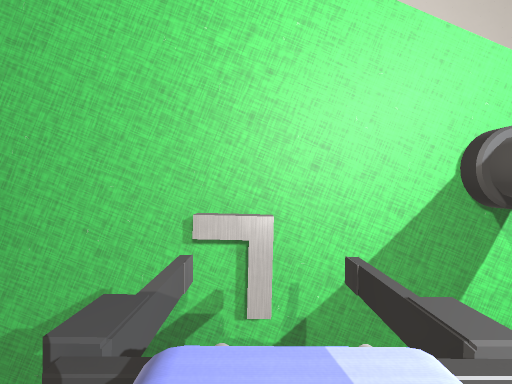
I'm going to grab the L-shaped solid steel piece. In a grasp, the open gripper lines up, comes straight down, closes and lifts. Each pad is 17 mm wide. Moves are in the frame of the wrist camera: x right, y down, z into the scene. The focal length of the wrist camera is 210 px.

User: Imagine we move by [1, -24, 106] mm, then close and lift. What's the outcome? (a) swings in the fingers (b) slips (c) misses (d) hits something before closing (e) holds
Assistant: d

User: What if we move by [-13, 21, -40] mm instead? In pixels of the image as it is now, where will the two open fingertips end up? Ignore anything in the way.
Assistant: [132, 354] and [354, 355]

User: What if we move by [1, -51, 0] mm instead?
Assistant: [195, 184] and [347, 186]

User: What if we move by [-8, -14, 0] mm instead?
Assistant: [180, 244] and [331, 246]

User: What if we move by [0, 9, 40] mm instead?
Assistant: [208, 260] and [323, 262]

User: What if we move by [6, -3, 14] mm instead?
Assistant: [207, 256] and [344, 258]

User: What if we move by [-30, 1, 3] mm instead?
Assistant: [145, 267] and [294, 269]

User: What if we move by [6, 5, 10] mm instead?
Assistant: [207, 269] and [347, 270]

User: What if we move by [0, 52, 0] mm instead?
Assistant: [193, 354] and [344, 355]
